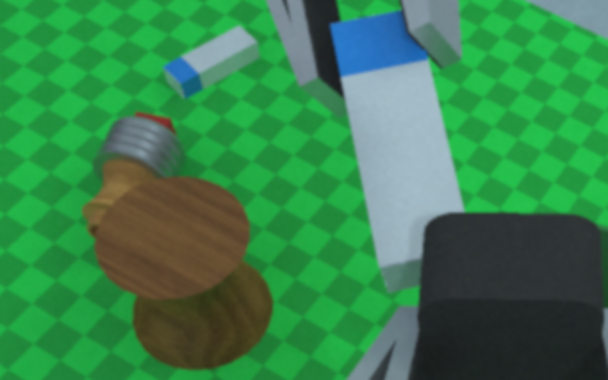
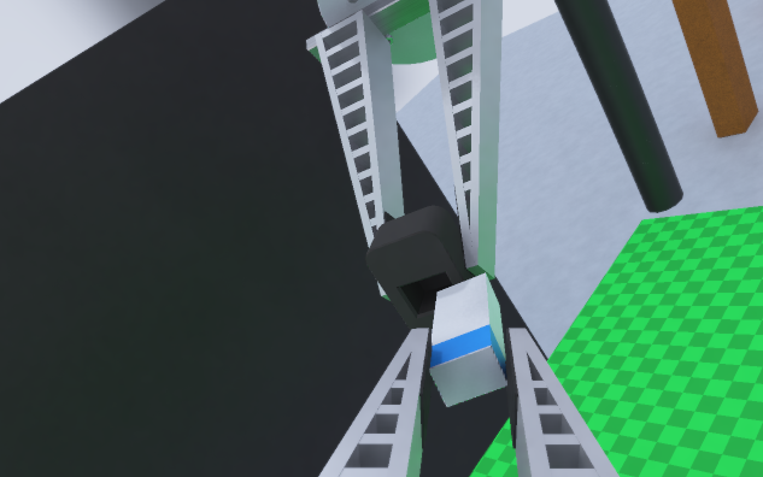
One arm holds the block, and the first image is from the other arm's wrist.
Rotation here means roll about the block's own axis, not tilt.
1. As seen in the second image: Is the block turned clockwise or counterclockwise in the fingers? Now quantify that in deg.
23° counterclockwise
